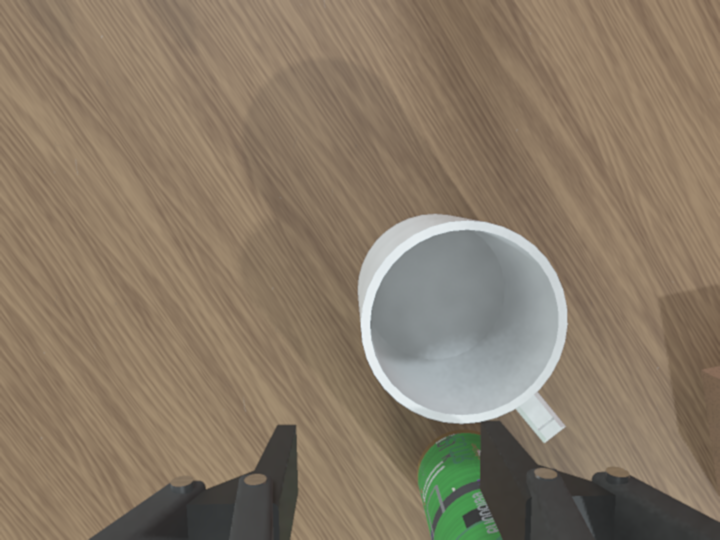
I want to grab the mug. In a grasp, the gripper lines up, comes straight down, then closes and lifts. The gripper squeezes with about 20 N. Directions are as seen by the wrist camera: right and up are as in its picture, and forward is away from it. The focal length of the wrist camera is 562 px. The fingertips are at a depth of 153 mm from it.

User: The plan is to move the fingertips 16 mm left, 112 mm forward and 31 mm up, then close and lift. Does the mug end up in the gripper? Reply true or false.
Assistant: true
